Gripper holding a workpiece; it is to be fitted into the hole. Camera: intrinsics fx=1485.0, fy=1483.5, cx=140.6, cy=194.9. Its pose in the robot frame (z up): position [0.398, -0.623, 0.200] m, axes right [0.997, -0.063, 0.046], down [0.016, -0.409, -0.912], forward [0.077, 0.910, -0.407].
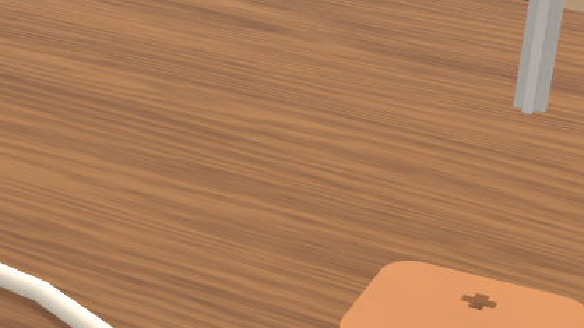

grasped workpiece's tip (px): (529, 109)
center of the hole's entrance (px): (478, 301)
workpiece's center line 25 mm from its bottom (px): (544, 14)
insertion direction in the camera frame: [-0.05, 0.91, 0.41]
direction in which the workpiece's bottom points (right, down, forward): [-0.03, 0.90, 0.43]
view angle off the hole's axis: 63 deg
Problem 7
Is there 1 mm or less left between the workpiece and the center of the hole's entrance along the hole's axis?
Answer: no
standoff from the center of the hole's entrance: 54 mm
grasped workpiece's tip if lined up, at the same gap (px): (508, 112)
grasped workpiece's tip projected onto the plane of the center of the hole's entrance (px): (498, 297)
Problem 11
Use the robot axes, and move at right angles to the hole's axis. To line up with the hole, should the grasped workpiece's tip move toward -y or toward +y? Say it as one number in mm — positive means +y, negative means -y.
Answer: -2
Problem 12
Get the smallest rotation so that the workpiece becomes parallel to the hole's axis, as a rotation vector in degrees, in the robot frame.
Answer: [-2, 1, 0]
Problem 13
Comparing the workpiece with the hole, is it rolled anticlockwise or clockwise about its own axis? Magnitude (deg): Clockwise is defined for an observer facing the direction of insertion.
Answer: anticlockwise, 3 deg
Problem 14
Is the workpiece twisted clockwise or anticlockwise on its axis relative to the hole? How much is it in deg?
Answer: anticlockwise, 3 deg
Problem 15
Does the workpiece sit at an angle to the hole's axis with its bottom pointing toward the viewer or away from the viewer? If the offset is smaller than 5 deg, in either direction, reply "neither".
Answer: neither
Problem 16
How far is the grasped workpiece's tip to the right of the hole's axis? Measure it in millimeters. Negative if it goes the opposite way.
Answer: +5
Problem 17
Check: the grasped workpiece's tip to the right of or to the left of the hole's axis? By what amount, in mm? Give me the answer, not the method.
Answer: right, 5 mm
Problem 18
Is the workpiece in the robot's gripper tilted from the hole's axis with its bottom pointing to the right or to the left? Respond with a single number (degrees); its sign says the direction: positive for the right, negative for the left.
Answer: 0
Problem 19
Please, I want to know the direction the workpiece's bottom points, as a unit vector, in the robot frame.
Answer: [0.02, 0.03, -1.00]
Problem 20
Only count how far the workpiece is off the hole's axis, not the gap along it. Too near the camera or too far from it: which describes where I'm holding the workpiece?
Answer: Too far from it.
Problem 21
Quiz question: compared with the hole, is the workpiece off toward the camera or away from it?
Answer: Away from it
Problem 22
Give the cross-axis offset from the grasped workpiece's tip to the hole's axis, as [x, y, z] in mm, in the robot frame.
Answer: [-6.1, -2.5, 0.0]
